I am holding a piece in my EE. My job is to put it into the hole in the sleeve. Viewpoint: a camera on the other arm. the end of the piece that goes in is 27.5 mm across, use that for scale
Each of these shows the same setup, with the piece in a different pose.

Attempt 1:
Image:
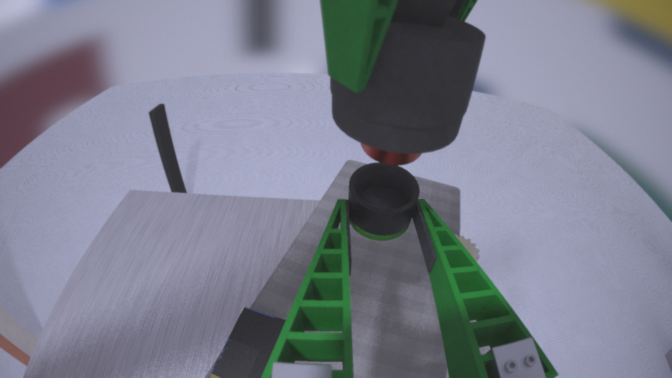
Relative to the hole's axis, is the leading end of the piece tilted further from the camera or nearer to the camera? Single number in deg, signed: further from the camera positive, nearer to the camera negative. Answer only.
0
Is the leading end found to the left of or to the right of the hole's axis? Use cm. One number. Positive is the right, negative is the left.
0.00
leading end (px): (391, 145)
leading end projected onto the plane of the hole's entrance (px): (384, 185)
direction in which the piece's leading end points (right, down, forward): [0.00, 0.69, 0.73]
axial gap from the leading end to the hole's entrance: 2.48 cm

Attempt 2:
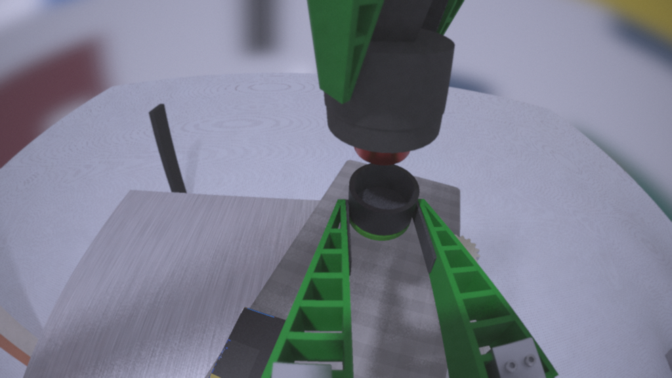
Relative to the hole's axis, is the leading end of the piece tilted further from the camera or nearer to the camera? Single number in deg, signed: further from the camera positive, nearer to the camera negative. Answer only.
-2
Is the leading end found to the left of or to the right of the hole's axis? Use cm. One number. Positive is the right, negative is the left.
-0.41
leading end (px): (382, 148)
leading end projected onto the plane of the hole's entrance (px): (379, 170)
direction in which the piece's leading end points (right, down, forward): [0.05, 0.72, 0.70]
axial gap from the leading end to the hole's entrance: 1.42 cm

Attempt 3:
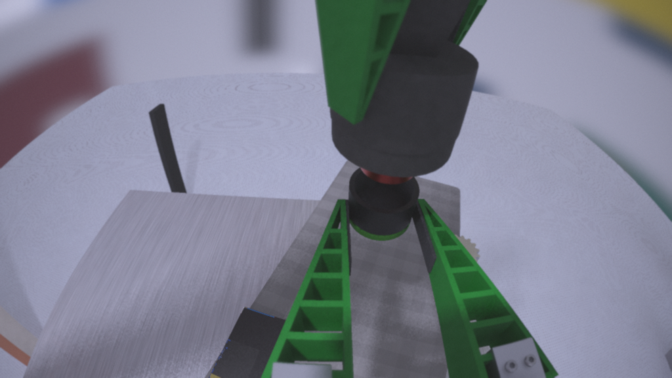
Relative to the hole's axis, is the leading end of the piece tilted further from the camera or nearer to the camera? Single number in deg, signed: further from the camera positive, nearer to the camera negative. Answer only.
0
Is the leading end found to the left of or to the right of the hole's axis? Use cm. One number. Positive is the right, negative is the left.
-0.02
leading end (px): (388, 164)
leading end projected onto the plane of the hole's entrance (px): (384, 186)
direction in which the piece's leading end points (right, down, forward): [0.00, 0.69, 0.73]
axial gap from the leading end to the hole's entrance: 1.43 cm

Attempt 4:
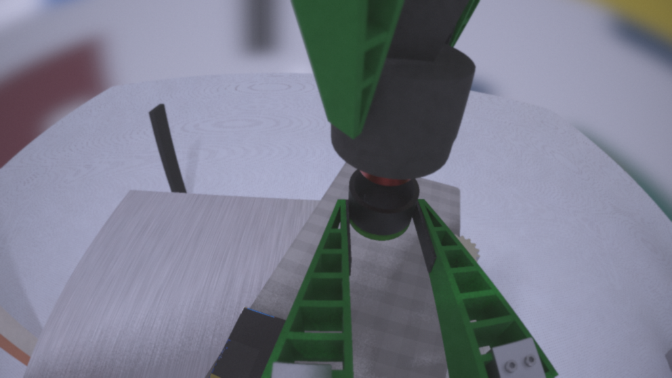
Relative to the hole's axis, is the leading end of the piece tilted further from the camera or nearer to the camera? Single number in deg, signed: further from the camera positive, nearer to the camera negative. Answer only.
0
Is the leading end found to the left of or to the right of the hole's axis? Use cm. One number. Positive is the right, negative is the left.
-0.06
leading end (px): (386, 166)
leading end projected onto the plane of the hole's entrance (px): (383, 185)
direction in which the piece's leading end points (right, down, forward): [0.00, 0.69, 0.72]
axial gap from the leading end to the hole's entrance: 1.25 cm
